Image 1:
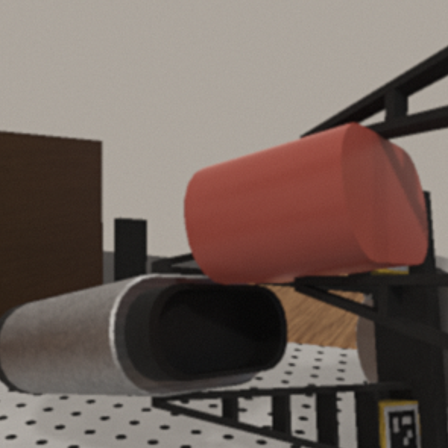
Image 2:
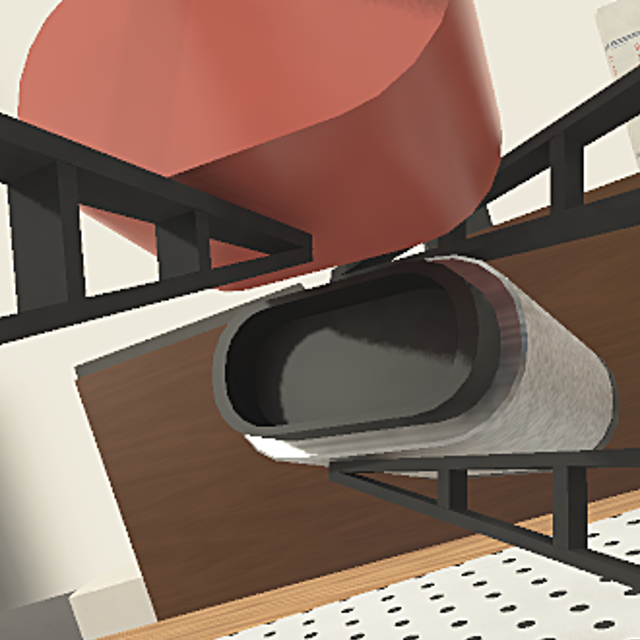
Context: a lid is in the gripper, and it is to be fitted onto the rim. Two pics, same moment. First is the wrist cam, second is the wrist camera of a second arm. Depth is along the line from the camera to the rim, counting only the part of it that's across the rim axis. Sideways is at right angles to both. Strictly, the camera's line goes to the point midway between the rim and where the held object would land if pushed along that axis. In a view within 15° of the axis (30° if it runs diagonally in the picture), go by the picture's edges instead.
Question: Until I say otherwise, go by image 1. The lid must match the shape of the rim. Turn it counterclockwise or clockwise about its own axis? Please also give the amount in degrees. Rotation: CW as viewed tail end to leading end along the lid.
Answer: Clockwise, 3 degrees
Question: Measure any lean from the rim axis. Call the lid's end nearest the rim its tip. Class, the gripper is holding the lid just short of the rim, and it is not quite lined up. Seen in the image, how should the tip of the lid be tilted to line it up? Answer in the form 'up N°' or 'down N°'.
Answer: down 2°
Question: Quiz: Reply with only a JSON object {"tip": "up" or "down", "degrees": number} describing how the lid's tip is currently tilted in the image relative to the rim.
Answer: {"tip": "up", "degrees": 2}
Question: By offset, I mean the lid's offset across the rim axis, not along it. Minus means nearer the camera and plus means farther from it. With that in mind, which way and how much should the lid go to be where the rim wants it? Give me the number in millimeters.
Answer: -7.0 mm
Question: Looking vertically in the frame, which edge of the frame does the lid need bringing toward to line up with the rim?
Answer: The bottom edge
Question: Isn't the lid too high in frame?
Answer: Yes
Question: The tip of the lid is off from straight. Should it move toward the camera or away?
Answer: away
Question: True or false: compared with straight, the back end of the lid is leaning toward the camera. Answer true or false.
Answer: false
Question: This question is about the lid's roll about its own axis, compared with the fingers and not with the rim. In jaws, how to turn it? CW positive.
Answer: +4°
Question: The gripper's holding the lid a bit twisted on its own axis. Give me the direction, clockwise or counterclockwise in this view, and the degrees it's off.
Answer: Counterclockwise, 4°
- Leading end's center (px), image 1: (248,229)
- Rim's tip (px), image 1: (226,329)
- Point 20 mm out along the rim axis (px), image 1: (295,322)
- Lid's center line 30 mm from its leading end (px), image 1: (377,202)
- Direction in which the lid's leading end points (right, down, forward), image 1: [-0.80, 0.12, 0.58]
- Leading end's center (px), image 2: (320,182)
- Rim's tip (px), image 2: (328,354)
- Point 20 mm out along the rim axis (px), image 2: (244,324)
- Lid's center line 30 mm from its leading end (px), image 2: (218,54)
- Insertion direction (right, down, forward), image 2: [0.61, 0.06, 0.79]
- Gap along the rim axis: 6.2 mm
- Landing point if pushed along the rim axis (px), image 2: (342,198)
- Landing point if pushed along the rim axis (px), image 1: (229,235)
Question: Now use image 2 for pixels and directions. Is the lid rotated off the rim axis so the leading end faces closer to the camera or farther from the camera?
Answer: Farther
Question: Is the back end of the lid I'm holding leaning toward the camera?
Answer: Yes.
